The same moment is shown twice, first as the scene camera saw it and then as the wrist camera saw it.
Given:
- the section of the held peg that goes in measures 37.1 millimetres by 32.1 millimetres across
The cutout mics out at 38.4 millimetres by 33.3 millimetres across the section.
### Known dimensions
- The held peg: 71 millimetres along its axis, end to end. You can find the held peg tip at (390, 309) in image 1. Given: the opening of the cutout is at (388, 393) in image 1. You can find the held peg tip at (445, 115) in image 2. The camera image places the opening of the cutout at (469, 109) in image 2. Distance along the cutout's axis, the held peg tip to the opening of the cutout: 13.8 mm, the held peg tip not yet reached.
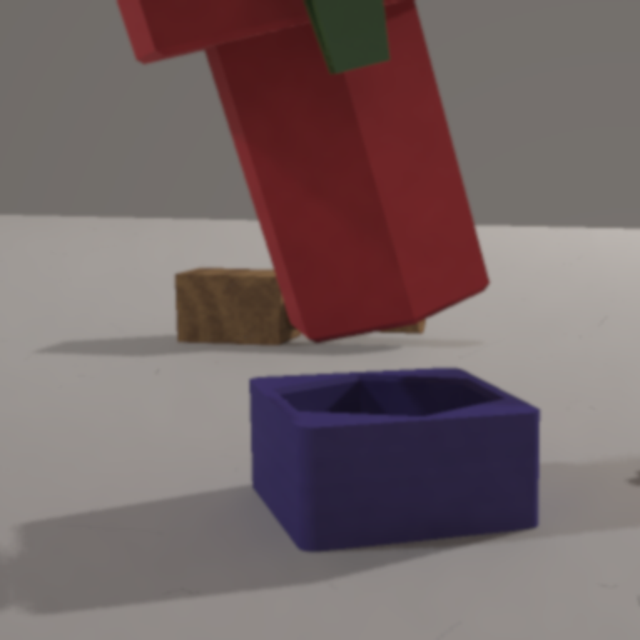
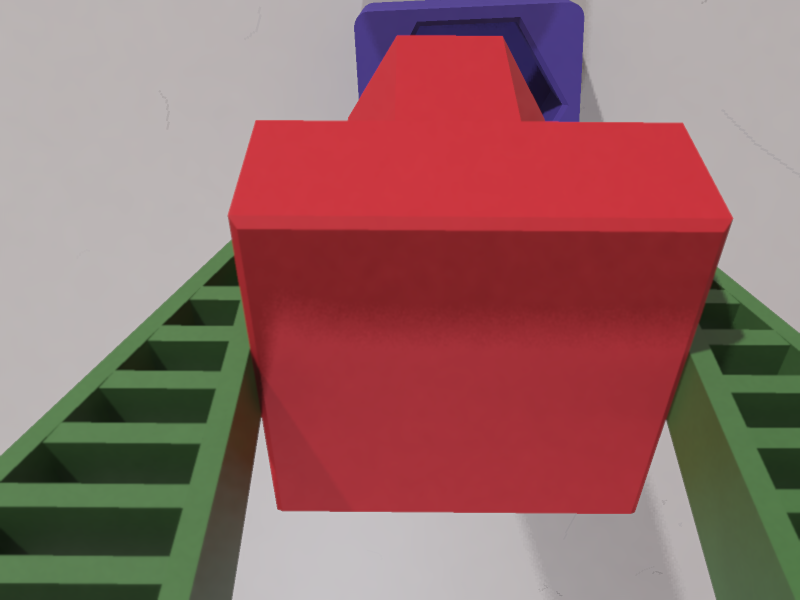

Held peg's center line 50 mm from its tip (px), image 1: (305, 19)
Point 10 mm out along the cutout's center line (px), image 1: (387, 336)
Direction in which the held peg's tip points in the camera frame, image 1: [0.22, 0.93, 0.30]
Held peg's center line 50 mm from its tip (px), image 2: (458, 284)
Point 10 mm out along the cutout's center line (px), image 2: (472, 120)
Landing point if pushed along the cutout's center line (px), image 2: (443, 100)
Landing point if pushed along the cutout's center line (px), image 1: (391, 387)
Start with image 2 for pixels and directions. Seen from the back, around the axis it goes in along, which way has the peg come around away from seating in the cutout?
Clockwise
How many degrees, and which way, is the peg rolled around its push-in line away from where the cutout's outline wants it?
3° clockwise.
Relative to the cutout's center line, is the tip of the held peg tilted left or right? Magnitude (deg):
Left, 1°
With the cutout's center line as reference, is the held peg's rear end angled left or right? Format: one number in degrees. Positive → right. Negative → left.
1
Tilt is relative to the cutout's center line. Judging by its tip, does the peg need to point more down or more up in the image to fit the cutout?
down
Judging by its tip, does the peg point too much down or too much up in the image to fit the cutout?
up
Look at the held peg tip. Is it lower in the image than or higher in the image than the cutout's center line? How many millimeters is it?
Higher, 1.8 mm
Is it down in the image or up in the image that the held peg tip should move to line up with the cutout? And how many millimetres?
Down, 1.8 mm
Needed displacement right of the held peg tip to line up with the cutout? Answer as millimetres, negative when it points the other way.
5.3
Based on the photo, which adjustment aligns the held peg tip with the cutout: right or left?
Right
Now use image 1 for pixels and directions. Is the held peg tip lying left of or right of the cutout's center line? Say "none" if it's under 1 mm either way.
none
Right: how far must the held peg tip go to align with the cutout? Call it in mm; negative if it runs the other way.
-0.5
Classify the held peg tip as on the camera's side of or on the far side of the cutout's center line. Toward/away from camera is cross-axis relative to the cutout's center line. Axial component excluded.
Far side
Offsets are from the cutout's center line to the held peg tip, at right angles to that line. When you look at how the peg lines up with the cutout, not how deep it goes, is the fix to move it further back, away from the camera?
No
